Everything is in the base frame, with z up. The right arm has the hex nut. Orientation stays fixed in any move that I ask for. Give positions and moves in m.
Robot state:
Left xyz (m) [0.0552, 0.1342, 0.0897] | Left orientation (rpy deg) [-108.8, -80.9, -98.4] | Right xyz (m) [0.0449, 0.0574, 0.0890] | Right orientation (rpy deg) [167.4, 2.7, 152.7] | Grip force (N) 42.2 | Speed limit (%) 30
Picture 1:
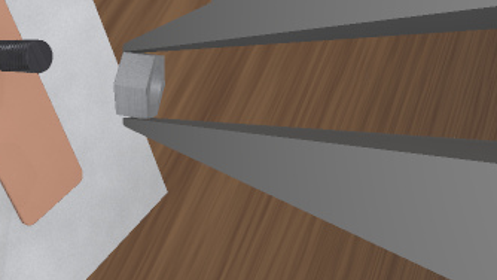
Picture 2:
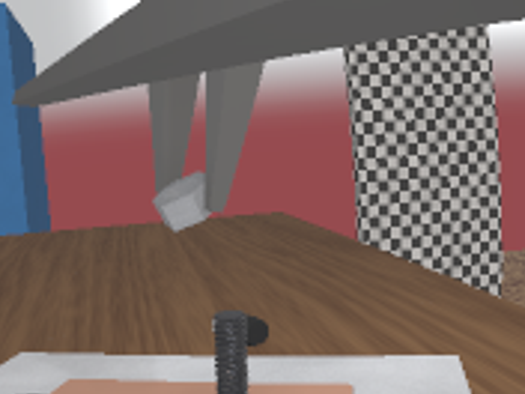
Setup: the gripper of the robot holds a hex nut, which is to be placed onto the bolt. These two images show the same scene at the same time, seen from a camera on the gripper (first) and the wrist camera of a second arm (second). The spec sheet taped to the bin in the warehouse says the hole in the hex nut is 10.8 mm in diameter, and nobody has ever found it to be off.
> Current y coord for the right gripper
0.0574
